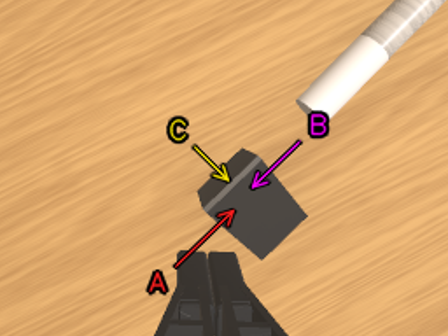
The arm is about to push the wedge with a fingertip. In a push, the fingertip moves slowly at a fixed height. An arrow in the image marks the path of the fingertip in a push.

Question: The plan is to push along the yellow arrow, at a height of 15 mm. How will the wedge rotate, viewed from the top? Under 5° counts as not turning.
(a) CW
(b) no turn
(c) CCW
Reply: b
